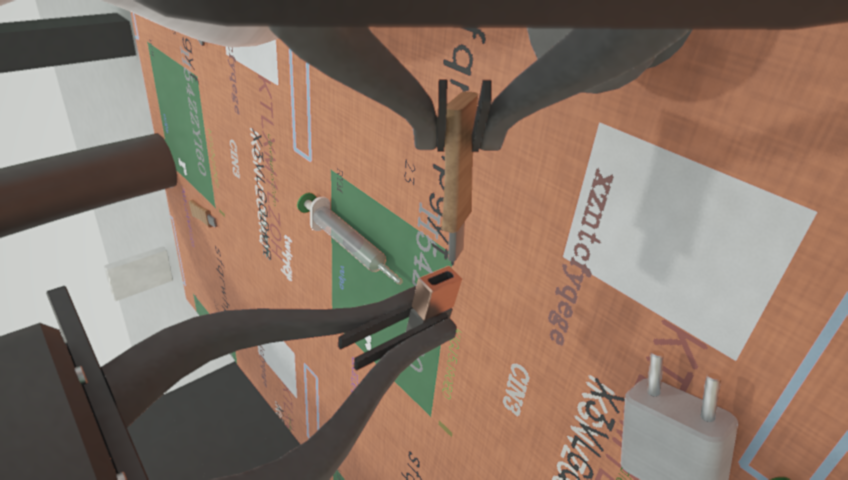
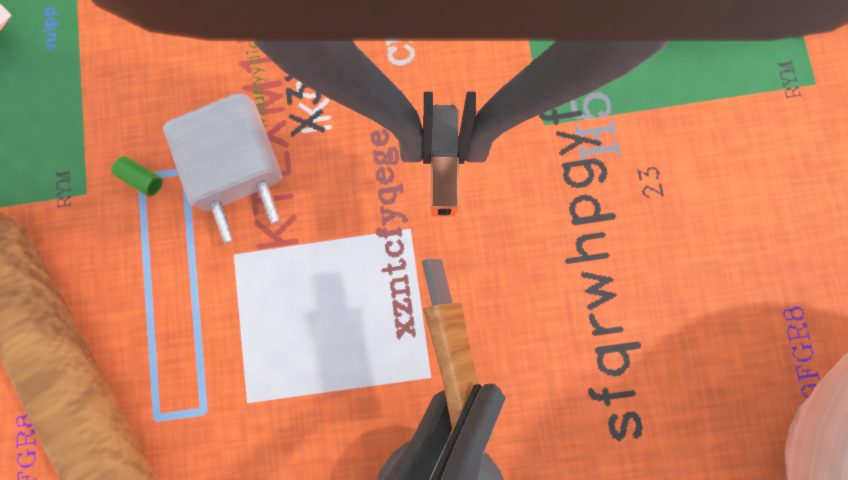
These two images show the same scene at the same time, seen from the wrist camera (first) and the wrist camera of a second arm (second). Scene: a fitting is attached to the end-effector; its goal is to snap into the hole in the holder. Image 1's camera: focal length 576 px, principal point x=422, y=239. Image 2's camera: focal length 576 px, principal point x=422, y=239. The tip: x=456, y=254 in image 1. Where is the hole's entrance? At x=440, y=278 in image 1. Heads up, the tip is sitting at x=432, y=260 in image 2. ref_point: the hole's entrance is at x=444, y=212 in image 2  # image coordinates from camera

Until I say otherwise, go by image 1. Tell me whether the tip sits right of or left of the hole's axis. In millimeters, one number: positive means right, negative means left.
3
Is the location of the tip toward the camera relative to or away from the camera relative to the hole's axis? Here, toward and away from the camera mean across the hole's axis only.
Toward
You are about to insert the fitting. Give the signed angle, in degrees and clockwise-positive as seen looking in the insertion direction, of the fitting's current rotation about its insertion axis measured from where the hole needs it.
-29°
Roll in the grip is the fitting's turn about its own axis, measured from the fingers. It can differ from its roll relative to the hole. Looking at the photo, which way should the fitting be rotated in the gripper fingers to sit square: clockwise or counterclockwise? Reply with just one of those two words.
counterclockwise
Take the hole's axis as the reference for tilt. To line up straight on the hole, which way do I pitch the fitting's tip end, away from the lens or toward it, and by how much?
Away from the lens, 6°
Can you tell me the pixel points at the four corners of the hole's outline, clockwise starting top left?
x=426, y=279, x=448, y=270, x=455, y=276, x=432, y=286
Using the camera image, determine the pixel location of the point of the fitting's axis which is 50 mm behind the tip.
x=461, y=106
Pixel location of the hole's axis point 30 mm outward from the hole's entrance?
x=459, y=209
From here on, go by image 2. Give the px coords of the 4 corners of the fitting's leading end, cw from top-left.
x=421, y=260, x=428, y=258, x=442, y=259, x=435, y=261
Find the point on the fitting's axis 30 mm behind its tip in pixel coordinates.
x=457, y=364
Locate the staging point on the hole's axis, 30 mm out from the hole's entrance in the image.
x=444, y=316
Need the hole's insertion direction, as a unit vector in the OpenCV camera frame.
[0.00, -0.99, 0.14]
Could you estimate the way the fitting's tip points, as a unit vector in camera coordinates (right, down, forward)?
[-0.23, -0.96, 0.18]
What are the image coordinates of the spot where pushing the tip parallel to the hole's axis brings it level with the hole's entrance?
x=431, y=212
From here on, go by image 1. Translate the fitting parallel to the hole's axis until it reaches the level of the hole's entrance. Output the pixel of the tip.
x=447, y=284
